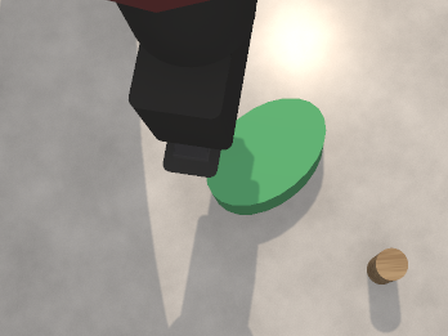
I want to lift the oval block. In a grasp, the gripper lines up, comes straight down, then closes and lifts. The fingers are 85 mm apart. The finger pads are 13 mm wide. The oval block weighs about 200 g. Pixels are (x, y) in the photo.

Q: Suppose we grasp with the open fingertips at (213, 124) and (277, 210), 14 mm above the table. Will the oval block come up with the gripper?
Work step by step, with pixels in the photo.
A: Way in: clear.
The fingers overlap it by 30 mm from their tips.
Width at the pads: 63 mm
Once gripped, the pads press on it about 5° from head-on.
Weight: about 200 g
Center of mass: (267, 158), 17 mm horizontally from the middle of where it's gripped
The pads can hold that.
Answer: Yes
